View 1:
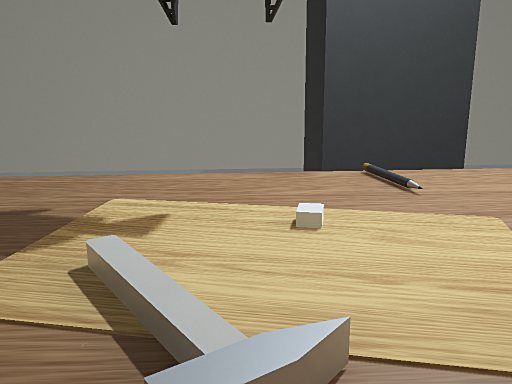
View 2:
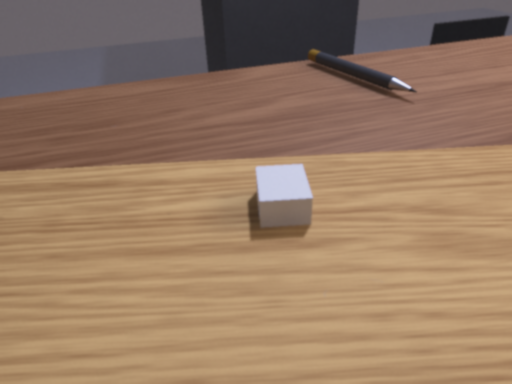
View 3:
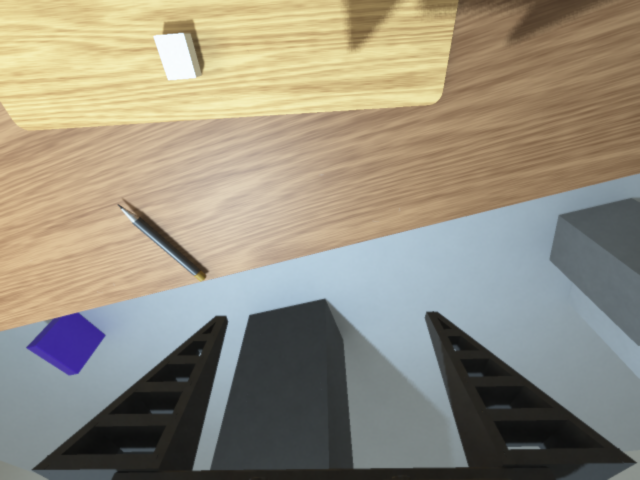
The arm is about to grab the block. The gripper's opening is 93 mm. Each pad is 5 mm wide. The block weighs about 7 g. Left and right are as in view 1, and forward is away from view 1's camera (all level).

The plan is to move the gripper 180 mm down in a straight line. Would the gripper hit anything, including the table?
Yes.
